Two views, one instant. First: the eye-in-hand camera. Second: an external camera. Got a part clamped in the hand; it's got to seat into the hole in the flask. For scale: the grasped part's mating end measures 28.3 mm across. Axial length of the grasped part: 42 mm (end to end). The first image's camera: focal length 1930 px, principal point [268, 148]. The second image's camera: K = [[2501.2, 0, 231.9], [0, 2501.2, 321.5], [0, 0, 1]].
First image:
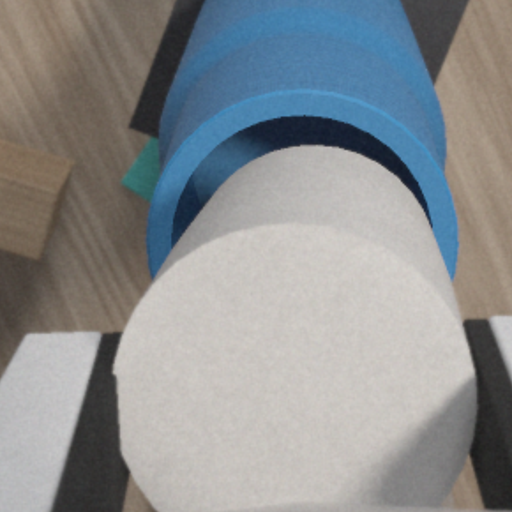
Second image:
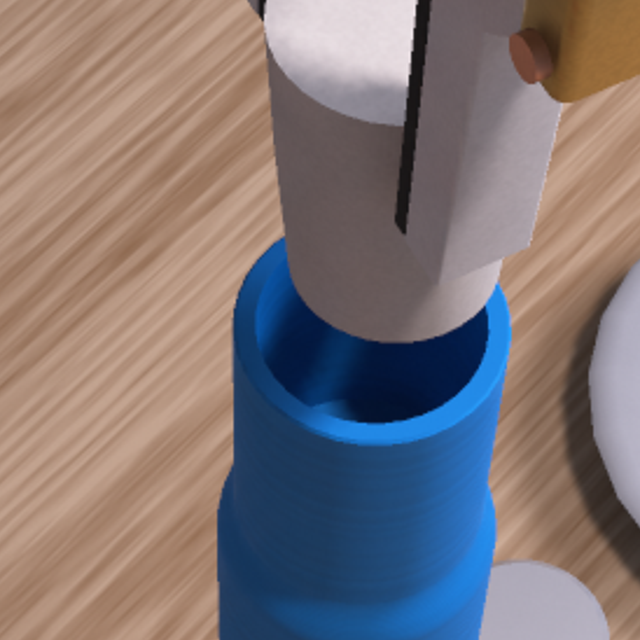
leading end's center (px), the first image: [313, 266]
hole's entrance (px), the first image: [302, 244]
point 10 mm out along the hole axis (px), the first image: [302, 267]
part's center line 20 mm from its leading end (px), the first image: [305, 322]
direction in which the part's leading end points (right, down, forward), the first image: [0.06, -0.20, 0.98]
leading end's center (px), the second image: [394, 255]
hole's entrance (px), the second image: [371, 323]
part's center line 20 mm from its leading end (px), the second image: [399, 149]
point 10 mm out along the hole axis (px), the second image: [375, 278]
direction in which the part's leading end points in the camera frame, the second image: [0.02, 0.58, 0.81]
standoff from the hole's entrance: 15 mm
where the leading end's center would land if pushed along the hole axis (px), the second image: [388, 325]
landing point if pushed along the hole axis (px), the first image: [312, 229]
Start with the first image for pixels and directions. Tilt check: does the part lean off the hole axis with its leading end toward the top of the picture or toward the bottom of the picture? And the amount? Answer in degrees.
0°
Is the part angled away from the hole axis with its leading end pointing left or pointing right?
right
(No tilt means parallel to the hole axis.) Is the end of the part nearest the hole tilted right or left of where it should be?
right
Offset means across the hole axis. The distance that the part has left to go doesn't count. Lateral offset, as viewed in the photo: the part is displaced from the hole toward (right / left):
Right
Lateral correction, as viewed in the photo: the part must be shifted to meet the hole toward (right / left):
Left
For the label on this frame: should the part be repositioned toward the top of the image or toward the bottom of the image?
Bottom
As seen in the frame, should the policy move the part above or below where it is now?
Below
